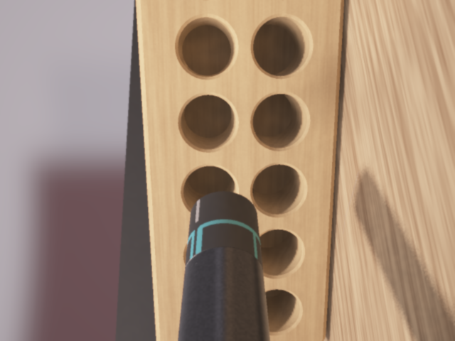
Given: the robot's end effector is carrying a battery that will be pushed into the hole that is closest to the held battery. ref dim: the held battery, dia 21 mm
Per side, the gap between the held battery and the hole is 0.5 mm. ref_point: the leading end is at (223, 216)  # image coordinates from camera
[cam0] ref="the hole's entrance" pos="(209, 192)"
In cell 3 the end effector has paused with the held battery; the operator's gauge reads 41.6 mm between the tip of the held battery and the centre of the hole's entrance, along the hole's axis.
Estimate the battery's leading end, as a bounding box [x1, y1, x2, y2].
[190, 190, 257, 240]
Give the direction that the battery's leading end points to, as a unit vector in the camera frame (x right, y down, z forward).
[-0.01, -0.57, 0.82]
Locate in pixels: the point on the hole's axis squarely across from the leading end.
(211, 230)
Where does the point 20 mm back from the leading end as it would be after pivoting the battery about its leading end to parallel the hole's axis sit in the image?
(227, 243)
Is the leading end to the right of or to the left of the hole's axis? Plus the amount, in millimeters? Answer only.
right, 4.3 mm
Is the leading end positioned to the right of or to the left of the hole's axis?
right
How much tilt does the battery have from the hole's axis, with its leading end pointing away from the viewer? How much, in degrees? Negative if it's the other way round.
-20.8
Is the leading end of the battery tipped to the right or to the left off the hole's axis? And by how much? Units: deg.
right, 3.5 deg
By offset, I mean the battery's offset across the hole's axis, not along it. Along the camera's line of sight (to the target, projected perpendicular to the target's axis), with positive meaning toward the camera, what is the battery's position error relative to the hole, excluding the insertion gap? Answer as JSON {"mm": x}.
{"mm": 4.3}
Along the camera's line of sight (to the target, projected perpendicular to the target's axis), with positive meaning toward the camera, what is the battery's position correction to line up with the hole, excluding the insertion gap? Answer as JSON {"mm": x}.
{"mm": -4.3}
